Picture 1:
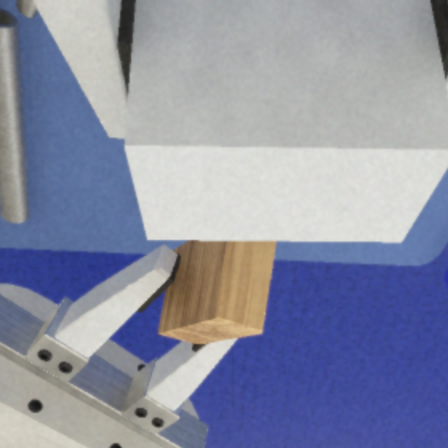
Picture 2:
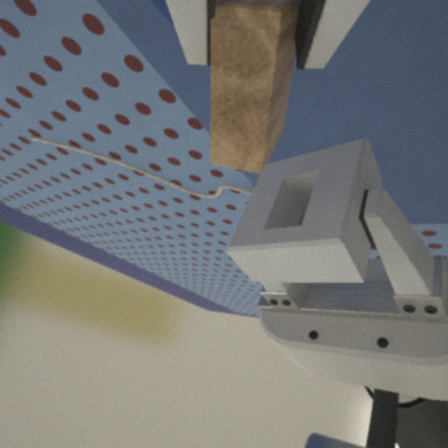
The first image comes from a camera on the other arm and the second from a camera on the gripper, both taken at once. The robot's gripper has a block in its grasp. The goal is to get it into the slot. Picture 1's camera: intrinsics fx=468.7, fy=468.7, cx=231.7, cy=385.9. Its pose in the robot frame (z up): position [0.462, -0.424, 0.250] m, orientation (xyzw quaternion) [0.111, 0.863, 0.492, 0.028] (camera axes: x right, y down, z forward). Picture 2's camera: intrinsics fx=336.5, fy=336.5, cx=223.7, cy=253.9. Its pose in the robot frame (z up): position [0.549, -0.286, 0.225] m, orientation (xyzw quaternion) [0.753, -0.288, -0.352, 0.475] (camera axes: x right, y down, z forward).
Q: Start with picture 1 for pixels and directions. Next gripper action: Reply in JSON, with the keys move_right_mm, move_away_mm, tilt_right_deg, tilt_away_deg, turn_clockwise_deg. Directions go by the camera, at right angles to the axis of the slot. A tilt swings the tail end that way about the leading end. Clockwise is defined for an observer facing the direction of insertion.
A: {"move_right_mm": 1.9, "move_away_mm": 10.3, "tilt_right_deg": 32, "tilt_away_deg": -13, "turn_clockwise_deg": 6}
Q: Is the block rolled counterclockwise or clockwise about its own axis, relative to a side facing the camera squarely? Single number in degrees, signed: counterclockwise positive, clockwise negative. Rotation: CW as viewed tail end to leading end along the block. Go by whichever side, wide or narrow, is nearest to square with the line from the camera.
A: +35
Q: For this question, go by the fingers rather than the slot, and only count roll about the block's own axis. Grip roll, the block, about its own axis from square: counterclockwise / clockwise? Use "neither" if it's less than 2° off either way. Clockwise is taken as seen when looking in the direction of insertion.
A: clockwise
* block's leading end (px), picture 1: [248, 274]
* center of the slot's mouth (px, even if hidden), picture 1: [272, 147]
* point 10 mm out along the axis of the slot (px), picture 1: [267, 182]
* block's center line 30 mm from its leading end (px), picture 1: [196, 294]
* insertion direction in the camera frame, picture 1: [0.02, -0.30, -0.95]
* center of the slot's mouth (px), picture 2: [291, 199]
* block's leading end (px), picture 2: [249, 148]
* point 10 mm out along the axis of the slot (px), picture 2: [280, 180]
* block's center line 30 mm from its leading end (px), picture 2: [259, 35]
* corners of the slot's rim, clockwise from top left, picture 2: [283, 177], [319, 169], [301, 225], [263, 229]
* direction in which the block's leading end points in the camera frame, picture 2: [-0.03, 0.72, 0.69]
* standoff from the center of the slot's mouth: 32.5 mm
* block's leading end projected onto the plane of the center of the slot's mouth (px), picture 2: [292, 217]
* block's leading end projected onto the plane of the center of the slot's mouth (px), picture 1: [257, 187]
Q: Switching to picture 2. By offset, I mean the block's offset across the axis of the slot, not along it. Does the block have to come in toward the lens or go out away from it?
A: out
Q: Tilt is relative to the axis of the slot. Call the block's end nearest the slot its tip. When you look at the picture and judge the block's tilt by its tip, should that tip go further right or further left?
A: The tip should go further right.
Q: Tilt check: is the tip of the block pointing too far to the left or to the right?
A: left
